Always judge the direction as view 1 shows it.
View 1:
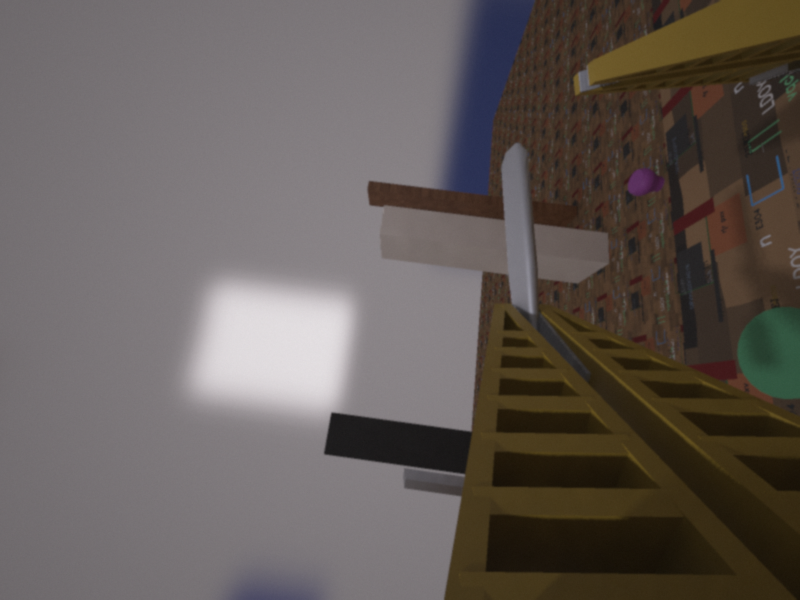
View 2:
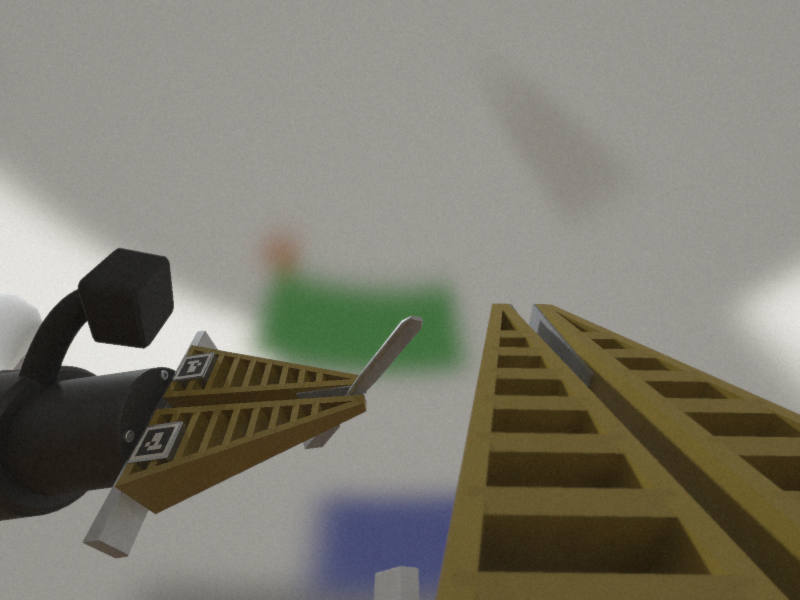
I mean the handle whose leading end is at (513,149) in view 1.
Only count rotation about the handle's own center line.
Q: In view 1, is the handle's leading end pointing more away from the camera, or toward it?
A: Away

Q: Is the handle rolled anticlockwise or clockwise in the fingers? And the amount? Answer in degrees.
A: 19° clockwise
